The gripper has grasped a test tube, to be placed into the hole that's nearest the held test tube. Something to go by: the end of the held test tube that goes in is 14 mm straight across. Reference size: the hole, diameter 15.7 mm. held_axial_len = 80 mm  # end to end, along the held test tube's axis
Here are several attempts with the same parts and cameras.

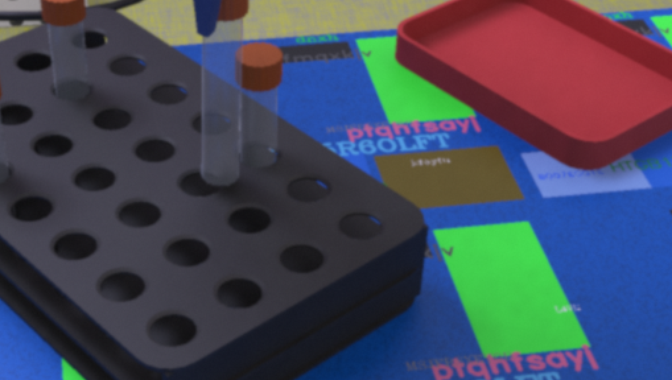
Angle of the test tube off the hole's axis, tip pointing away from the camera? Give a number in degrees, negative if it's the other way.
-2

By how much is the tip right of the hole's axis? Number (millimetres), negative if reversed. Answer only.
+7.4

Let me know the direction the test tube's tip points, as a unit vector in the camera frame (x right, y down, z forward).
[-0.03, 0.76, 0.65]

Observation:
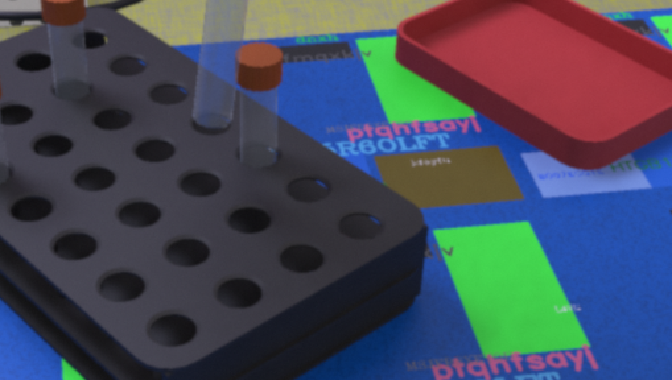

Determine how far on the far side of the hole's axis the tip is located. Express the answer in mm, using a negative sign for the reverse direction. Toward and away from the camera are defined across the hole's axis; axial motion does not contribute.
-2.4

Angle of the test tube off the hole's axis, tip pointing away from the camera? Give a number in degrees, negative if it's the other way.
-4

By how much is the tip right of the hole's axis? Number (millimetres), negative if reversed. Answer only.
+4.7

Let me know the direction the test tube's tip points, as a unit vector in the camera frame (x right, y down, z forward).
[-0.13, 0.78, 0.61]

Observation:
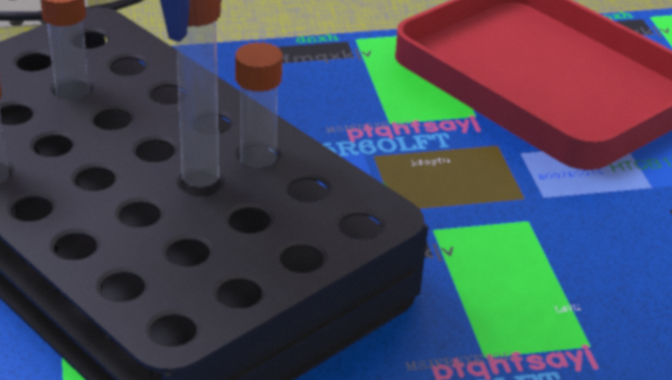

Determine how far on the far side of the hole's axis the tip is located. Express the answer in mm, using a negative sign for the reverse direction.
0.0

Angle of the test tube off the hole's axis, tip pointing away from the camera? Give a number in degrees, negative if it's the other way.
0

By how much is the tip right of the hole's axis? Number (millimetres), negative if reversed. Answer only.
0.0

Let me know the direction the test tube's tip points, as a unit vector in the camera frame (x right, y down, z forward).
[0.00, 0.74, 0.67]

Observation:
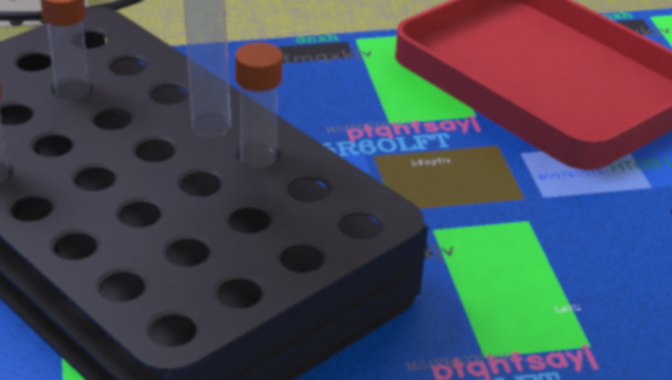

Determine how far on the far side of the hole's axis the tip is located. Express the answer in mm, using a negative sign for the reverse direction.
-2.8

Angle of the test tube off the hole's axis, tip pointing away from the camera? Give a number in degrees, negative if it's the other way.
+1

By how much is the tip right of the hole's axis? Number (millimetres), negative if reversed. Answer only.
+4.6

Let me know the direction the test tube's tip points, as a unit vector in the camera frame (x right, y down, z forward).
[0.03, 0.73, 0.68]

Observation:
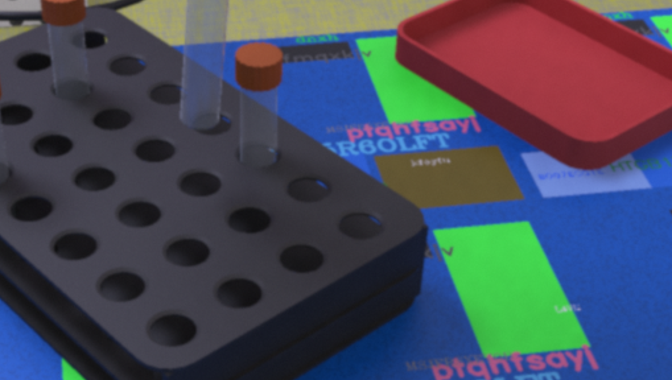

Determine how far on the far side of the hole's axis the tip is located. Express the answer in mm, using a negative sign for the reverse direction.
-2.3

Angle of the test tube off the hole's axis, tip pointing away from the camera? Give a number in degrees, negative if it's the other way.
-3

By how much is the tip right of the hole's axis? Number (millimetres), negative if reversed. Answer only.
+0.2

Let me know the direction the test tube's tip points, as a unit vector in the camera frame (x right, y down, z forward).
[-0.08, 0.77, 0.63]

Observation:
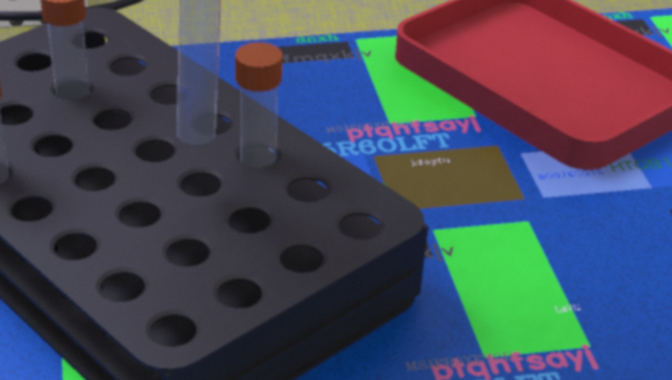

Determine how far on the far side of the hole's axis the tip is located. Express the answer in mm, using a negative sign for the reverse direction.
-5.8

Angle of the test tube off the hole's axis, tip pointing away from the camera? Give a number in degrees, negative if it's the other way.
-2

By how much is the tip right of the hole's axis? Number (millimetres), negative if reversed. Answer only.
-1.3

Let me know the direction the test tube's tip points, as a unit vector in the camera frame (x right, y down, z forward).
[-0.05, 0.77, 0.64]

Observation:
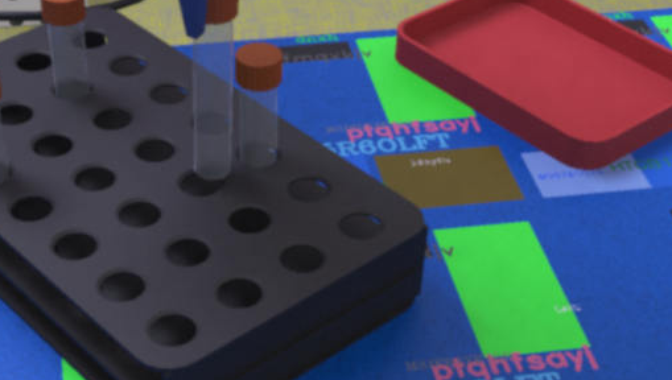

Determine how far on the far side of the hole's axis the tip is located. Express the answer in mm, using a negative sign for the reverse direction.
+7.0

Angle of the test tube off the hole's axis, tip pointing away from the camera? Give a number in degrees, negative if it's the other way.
+2

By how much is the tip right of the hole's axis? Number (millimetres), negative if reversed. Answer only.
+4.6

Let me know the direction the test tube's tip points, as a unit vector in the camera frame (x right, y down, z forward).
[-0.02, 0.72, 0.70]

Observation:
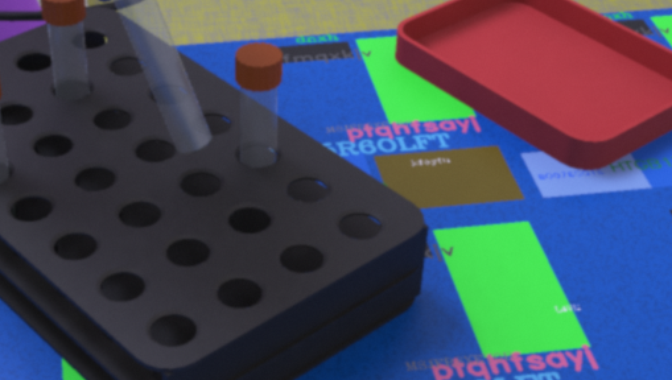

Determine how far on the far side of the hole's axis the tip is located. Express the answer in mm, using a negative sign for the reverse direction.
+5.7

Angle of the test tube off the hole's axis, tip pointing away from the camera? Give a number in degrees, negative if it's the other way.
-11

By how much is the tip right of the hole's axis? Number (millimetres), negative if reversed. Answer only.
-1.6

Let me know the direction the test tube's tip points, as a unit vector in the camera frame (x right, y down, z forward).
[0.34, 0.79, 0.51]
